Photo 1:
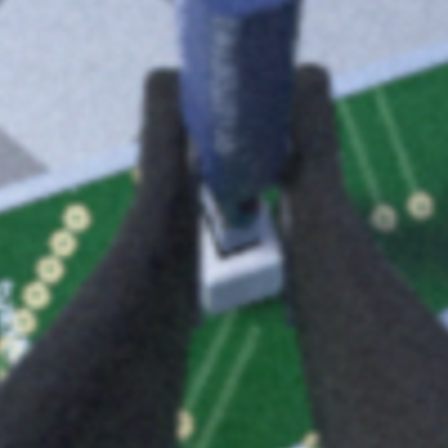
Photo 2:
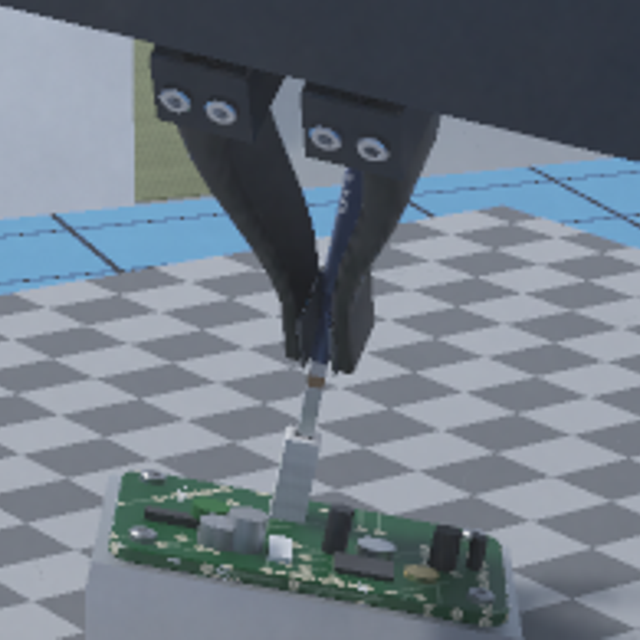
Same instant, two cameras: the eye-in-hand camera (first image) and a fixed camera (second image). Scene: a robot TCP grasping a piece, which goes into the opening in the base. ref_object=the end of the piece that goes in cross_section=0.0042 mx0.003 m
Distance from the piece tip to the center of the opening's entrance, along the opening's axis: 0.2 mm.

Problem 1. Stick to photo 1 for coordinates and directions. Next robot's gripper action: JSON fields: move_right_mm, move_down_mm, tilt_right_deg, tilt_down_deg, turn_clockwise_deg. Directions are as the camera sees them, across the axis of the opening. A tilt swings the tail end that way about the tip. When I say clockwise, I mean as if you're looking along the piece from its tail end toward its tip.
{"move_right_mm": 0.0, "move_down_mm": 0.3, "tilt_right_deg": 0, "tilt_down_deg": 0, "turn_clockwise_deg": 0}

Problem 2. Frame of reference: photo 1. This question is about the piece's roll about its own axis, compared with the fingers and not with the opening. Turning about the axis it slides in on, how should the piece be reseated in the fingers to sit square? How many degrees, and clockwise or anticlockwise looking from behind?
17 degrees clockwise

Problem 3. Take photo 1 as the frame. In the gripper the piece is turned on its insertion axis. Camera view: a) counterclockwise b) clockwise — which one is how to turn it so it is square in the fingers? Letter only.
b
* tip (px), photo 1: (231, 220)
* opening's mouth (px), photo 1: (230, 224)
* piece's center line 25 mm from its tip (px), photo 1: (232, 145)
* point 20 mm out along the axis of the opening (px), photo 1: (231, 167)
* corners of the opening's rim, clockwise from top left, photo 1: (199, 202), (242, 187), (262, 246), (218, 261)
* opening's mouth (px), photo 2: (304, 434)
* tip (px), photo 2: (304, 432)
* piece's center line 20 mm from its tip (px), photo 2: (327, 326)
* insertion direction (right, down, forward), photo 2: [-0.21, 0.98, 0.06]
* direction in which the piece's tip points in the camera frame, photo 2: [-0.21, 0.98, 0.06]
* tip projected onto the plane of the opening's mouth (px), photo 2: (304, 433)
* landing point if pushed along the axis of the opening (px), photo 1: (231, 220)
